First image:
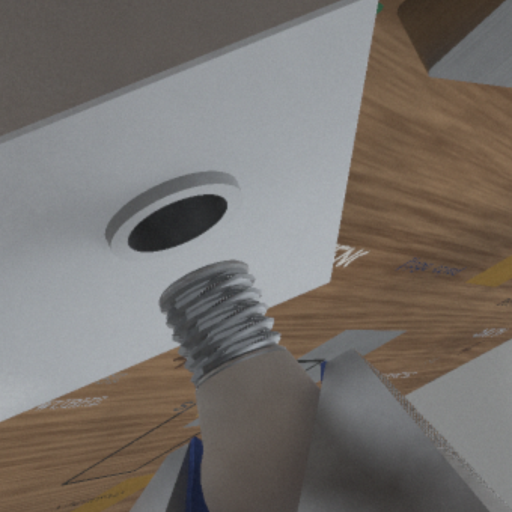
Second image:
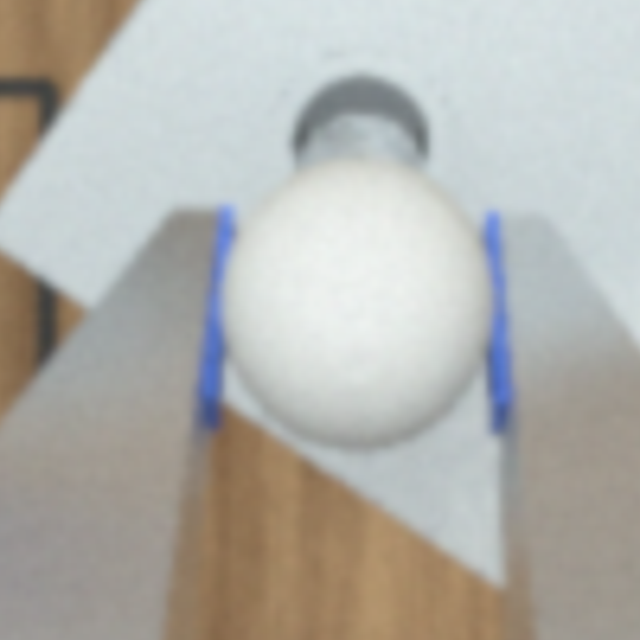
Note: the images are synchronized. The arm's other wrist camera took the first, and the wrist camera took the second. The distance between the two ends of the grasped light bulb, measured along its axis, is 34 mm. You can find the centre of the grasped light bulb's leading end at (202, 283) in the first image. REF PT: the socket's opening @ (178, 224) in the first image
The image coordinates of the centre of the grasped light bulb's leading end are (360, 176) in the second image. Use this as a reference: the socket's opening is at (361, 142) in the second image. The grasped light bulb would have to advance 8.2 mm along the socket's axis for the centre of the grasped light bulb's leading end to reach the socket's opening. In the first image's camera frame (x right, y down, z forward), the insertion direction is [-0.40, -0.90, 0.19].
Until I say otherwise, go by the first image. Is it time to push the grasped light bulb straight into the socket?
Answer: Yes. It's lined up and straight, so push it straight in.
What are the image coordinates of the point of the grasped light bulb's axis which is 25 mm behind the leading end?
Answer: (288, 476)
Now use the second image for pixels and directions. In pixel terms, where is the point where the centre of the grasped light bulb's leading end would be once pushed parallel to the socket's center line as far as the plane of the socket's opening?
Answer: (361, 145)
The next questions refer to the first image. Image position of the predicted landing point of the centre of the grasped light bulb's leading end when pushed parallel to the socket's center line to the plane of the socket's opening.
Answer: (176, 224)
